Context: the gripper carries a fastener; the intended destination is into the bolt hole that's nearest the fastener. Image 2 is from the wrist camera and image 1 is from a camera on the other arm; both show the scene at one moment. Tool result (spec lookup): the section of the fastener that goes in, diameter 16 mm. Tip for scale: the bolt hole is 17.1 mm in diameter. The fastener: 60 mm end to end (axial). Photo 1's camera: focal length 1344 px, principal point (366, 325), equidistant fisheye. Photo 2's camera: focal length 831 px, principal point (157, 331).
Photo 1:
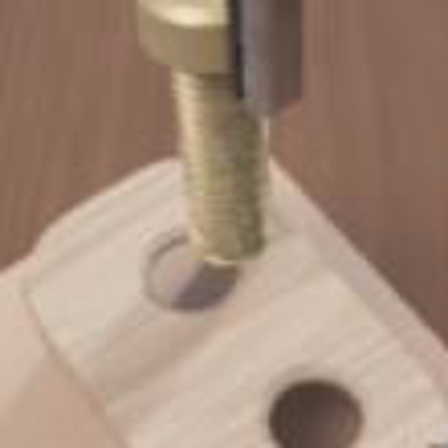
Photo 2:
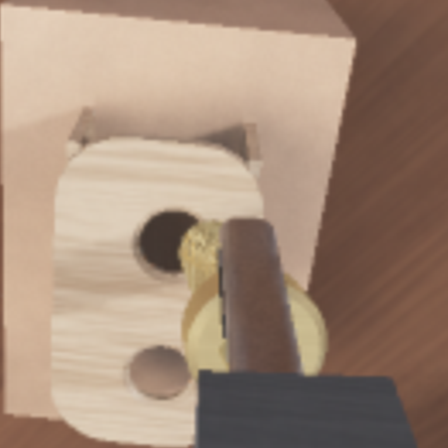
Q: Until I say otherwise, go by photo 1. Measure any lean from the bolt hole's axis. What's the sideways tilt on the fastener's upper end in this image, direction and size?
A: Right, 2.3°
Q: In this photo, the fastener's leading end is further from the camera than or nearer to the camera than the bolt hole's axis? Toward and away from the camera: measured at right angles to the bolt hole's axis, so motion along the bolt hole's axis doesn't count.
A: Further
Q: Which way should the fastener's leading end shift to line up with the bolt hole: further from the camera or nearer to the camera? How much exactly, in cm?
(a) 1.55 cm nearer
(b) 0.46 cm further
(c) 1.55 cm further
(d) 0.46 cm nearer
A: d
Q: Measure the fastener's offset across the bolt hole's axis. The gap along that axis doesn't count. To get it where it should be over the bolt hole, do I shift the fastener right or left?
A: left
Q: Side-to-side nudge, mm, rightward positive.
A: -8.0 mm
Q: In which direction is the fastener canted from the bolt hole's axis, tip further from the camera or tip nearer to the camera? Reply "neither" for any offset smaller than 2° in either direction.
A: Nearer
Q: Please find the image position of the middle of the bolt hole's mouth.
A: (193, 268)
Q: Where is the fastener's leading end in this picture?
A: (231, 237)
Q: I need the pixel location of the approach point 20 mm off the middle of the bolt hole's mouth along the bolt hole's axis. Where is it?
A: (181, 205)
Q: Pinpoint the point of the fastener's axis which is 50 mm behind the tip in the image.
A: (215, 19)
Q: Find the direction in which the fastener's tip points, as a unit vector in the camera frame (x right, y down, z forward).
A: [-0.02, 0.66, 0.76]
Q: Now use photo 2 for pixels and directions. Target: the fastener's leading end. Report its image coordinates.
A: (211, 250)
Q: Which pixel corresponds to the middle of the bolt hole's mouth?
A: (173, 245)
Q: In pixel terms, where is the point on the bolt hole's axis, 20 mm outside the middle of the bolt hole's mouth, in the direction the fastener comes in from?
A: (170, 283)
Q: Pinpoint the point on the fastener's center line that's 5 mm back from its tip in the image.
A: (214, 256)
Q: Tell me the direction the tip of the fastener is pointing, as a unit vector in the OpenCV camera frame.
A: [-0.08, -0.38, 0.92]
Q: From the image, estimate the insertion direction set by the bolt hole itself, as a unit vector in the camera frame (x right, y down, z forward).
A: [0.05, -0.50, 0.86]
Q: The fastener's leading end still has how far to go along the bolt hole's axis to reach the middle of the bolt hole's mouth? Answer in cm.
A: 0.15 cm
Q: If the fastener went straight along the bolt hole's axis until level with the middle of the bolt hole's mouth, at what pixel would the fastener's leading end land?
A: (211, 247)
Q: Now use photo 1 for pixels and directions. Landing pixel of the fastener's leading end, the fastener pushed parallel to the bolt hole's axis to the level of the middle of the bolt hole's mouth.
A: (232, 241)
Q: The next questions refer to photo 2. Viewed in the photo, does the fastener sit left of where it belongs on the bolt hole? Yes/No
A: No
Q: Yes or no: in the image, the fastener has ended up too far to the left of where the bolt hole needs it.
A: No
